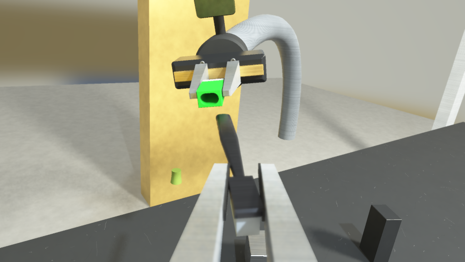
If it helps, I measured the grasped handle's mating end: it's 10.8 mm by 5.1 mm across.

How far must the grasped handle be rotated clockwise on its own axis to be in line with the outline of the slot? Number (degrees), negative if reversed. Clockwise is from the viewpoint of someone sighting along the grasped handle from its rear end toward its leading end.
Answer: -5.6
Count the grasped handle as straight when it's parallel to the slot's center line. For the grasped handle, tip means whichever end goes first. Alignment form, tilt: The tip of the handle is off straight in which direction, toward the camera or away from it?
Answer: The tip is off straight by 3.3° away from the camera.
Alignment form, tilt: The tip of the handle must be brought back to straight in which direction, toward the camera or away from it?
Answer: The tip must be brought back 3.3° toward the camera.
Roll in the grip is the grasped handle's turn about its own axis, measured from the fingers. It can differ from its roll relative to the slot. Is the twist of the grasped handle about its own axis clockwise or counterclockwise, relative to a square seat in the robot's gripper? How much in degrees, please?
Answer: 0.9° clockwise
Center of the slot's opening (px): x=209, y=98
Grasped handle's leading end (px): x=222, y=115
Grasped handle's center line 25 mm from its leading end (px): x=225, y=127
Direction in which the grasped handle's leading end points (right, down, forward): [-0.12, -0.36, 0.93]
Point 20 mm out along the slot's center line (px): x=206, y=106
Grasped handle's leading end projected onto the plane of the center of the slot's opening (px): x=224, y=105
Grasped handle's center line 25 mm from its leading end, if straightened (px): x=220, y=128
